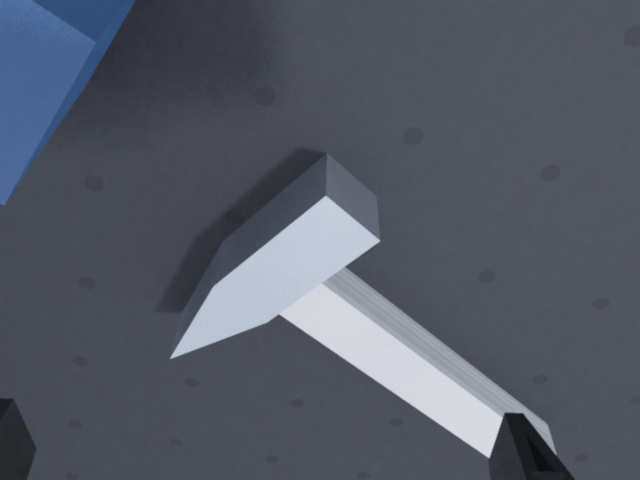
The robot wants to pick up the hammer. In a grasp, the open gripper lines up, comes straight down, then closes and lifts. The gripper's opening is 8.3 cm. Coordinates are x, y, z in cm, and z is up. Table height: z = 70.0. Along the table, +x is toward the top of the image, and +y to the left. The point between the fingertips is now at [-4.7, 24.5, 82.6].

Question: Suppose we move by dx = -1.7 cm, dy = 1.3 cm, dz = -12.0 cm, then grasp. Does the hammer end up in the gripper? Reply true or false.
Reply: false

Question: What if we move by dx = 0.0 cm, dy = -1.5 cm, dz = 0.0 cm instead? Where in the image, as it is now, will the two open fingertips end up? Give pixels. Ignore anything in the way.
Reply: [109, 426] and [580, 439]
